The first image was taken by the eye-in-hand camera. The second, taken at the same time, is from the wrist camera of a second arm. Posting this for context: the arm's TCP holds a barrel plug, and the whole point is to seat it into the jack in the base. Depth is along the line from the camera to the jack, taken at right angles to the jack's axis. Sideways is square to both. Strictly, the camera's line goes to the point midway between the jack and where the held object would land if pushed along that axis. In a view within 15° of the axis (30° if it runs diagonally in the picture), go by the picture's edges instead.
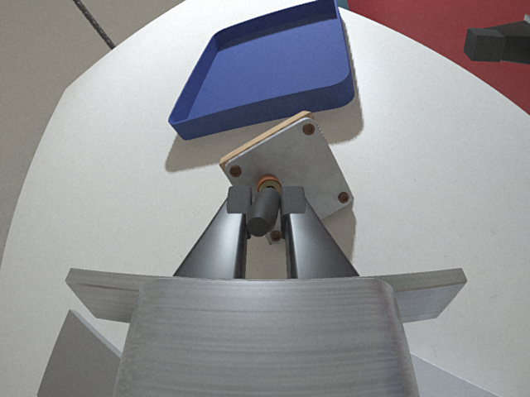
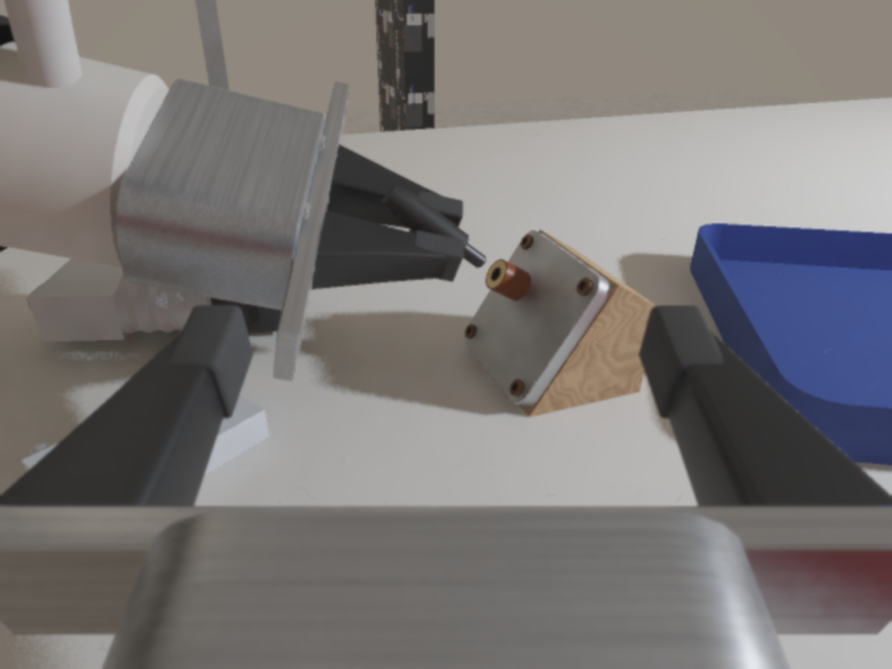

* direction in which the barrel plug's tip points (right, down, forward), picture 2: [0.76, 0.49, 0.42]
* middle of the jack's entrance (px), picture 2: [496, 274]
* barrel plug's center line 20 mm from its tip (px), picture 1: [266, 206]
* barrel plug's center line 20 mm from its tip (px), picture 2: [440, 232]

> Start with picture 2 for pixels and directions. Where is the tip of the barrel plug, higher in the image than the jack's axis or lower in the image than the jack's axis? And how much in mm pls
1 mm higher

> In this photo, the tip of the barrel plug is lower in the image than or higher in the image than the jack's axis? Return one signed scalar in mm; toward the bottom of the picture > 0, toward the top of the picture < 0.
-1
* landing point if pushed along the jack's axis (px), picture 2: [498, 271]

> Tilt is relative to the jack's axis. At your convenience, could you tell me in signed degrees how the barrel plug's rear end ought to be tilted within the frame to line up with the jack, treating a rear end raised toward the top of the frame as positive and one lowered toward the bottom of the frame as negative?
-9°

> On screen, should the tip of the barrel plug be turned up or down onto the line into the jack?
up
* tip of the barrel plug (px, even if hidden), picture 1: [271, 193]

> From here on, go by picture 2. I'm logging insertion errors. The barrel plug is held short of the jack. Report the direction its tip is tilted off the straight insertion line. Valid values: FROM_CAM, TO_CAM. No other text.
TO_CAM
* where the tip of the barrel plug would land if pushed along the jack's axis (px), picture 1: [269, 188]
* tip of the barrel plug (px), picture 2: [482, 263]
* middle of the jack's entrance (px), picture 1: [270, 191]
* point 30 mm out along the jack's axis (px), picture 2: [430, 241]

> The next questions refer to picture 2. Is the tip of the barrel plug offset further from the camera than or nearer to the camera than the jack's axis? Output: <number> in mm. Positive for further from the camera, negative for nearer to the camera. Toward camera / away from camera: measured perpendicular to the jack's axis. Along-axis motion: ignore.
-1

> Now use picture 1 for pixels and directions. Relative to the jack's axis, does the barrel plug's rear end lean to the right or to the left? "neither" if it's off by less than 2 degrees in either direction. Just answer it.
left

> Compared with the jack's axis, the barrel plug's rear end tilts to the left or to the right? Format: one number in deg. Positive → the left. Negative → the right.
10
